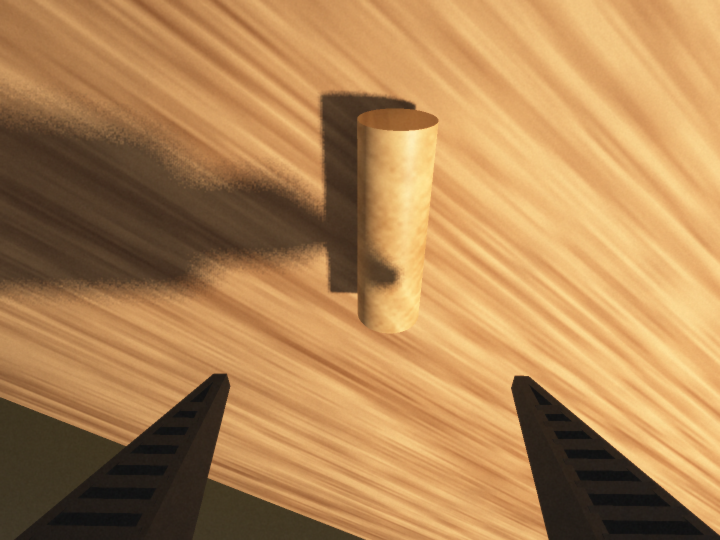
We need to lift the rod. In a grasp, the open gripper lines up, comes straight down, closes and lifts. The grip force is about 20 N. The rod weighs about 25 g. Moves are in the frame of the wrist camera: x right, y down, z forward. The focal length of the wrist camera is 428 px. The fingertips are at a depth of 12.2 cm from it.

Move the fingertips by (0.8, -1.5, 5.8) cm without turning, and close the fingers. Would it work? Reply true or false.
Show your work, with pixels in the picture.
Open fingertips: (290, 308) and (483, 309)
Their height above the table: 1.4 cm
Way in: clear.
The fingers overlap it by 1.1 cm from their tips.
Width at the pads: 2.5 cm
Once gripped, the pads press on it about 5° from head-on.
Weight: about 25 g
Center of mass: (392, 229), 3.7 cm horizontally from the middle of where it's gripped
The pads can hold that.
Answer: true

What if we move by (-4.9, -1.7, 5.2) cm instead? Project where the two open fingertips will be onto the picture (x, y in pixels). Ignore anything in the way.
(148, 304) and (345, 305)

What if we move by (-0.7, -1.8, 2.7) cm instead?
(231, 308) and (464, 309)

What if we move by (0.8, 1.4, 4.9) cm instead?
(287, 384) and (489, 386)

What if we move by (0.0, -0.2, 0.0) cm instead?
(228, 372) and (512, 374)
